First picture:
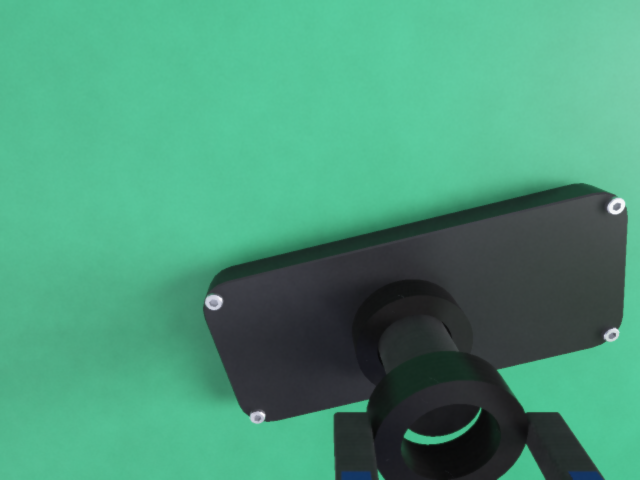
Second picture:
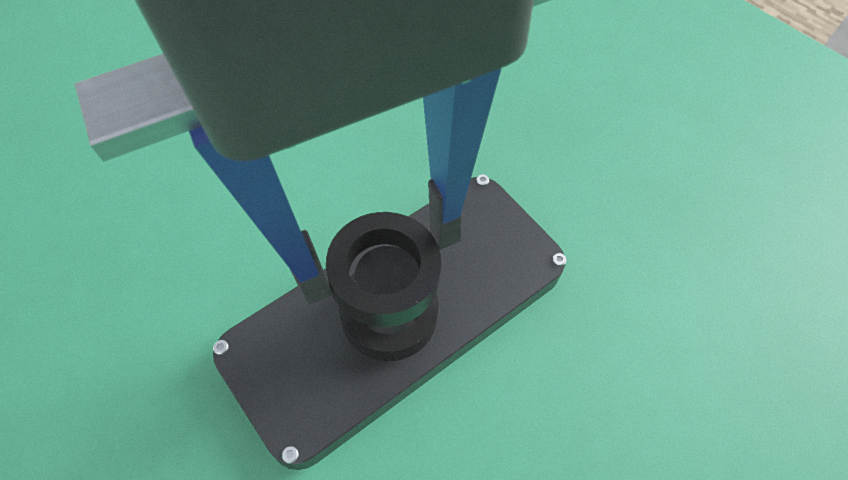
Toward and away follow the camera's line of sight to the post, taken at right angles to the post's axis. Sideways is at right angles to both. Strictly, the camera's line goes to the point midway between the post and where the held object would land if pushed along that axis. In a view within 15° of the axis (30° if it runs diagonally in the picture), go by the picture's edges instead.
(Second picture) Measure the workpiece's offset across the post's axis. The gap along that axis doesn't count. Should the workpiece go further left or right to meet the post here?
right

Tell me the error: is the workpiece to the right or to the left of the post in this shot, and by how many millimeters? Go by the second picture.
To the left, 1.2 millimeters

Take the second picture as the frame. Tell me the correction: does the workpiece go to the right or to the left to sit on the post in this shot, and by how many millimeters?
To the right, 1.2 millimeters

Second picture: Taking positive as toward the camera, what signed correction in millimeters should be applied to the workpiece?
-1.0 mm

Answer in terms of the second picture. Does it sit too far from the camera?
No.

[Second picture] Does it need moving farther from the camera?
Yes.
